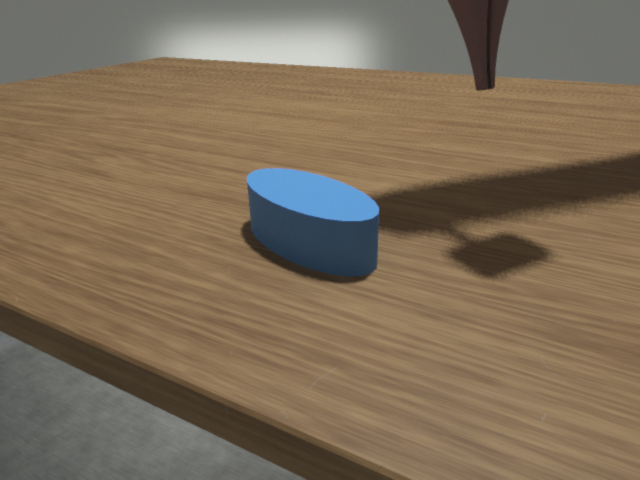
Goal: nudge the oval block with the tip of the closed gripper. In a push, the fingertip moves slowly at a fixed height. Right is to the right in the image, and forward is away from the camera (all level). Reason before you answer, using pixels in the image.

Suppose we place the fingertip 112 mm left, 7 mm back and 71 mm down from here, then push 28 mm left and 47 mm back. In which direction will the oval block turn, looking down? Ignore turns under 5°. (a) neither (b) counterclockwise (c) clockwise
Center of mass: (308, 216)
Path: (347, 178) to (314, 200)
Looking along the push, its line passes 1 mm left of the center of mass.
That leaves almost no lever to turn it.
Answer: a
